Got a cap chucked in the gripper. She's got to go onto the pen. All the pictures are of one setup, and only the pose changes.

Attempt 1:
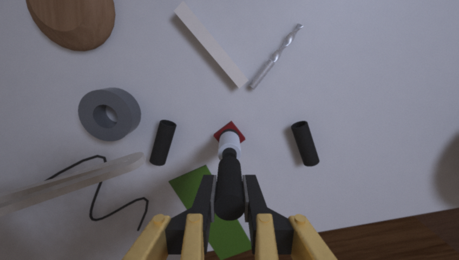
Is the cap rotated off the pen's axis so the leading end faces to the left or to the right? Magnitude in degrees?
0 deg
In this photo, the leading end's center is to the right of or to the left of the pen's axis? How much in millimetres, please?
0.0 mm
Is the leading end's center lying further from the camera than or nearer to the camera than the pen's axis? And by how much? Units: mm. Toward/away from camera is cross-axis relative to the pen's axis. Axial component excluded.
0.0 mm
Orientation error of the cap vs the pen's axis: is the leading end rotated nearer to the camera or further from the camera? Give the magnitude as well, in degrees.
0 deg
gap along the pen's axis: 6.2 mm

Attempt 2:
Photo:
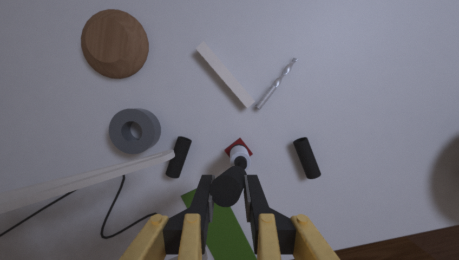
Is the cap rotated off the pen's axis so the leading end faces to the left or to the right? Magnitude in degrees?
right, 8 deg
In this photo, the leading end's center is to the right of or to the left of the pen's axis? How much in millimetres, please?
left, 5.3 mm
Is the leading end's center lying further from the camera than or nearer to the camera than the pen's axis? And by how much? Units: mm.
nearer, 1.3 mm
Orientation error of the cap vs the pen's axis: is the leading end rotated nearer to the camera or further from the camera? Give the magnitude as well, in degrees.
further, 12 deg
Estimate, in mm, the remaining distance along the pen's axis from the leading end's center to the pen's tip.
Hard to tell at this size: roughly 14 to 32 mm. A closer look would help.

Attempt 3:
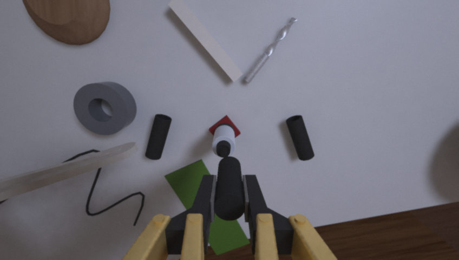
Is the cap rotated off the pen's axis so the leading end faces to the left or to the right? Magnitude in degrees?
0 deg
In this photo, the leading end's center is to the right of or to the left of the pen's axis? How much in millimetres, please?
right, 5.1 mm
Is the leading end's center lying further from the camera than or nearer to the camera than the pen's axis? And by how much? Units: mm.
further, 5.1 mm
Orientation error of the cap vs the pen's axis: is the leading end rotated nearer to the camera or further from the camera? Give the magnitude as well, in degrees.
0 deg
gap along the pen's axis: 8.9 mm

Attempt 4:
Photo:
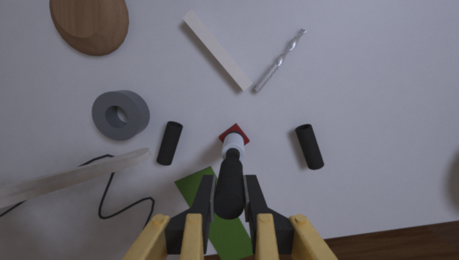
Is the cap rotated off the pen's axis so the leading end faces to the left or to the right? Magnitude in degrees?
0 deg
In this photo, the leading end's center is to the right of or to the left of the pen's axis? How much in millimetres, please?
left, 0.1 mm
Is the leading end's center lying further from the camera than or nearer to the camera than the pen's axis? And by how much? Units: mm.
0.0 mm
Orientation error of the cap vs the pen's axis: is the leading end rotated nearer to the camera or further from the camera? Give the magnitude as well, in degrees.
0 deg
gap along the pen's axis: 9.7 mm

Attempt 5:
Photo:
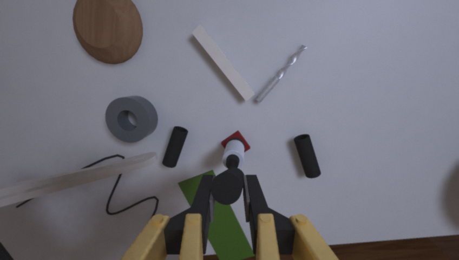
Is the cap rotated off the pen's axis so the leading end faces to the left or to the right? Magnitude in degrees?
right, 5 deg
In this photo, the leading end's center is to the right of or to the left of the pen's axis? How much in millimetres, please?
right, 3.2 mm
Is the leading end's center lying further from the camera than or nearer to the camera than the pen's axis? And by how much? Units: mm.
nearer, 1.4 mm
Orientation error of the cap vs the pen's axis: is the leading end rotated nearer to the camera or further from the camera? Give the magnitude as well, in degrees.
further, 22 deg
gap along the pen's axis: 20.5 mm

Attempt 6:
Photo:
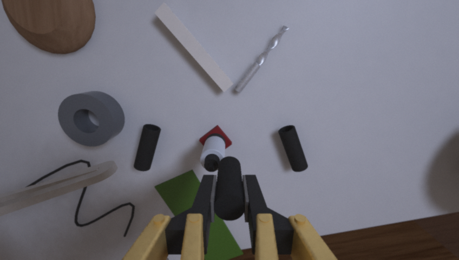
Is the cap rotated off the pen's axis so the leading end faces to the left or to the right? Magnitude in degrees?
0 deg
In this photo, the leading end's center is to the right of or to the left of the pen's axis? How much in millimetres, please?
right, 13.5 mm
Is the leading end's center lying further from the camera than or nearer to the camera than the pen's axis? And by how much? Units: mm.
nearer, 4.0 mm
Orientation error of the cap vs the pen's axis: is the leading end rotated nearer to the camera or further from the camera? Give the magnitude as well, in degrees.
0 deg
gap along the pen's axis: 0.1 mm

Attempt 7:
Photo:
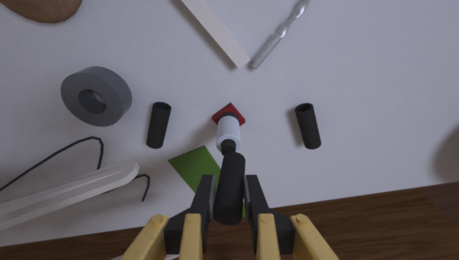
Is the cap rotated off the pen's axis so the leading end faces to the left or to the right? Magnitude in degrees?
right, 6 deg
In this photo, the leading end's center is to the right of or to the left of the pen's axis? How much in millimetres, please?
right, 4.2 mm
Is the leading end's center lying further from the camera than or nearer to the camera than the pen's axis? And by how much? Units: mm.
further, 0.9 mm
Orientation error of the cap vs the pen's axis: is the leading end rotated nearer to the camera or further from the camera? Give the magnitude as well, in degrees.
0 deg
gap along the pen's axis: 3.4 mm
